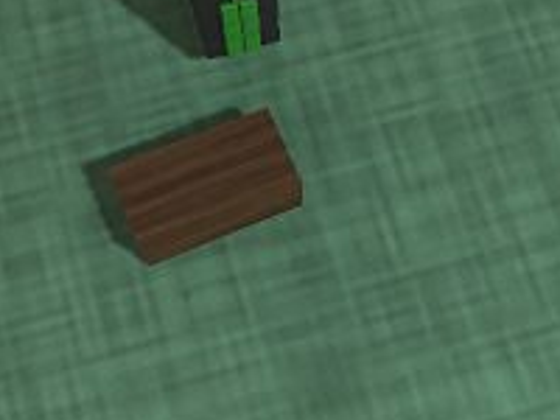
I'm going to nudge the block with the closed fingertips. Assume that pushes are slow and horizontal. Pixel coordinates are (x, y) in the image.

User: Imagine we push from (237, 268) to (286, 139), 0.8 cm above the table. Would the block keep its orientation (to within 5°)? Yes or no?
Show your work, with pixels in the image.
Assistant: In the image, it goes mostly up.
The center of mass is at (207, 187).
The push's line passes right of the center of mass.
Pushing up, right of the center of mass, turns it counterclockwise.
Answer: No
